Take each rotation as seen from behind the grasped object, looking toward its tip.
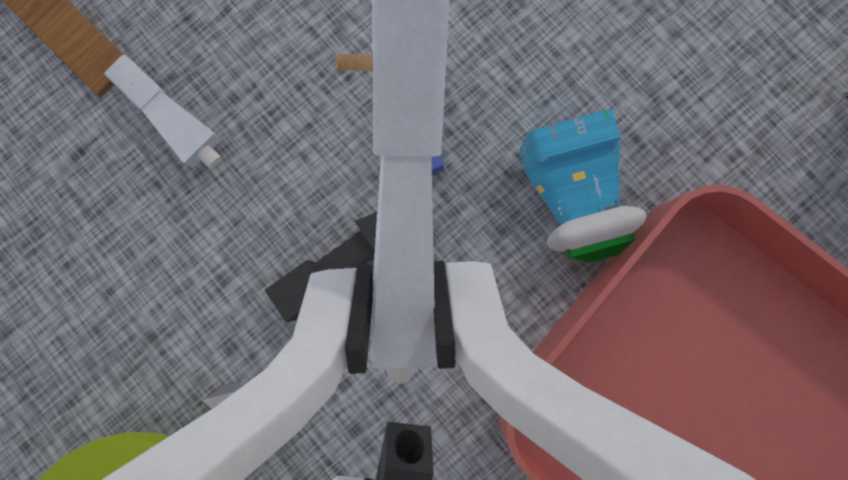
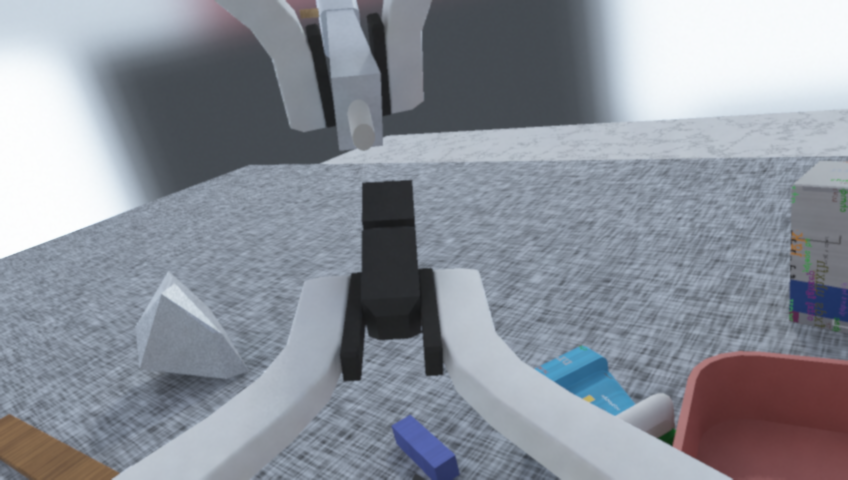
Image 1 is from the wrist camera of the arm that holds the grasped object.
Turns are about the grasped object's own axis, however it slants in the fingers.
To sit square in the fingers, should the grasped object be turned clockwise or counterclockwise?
clockwise
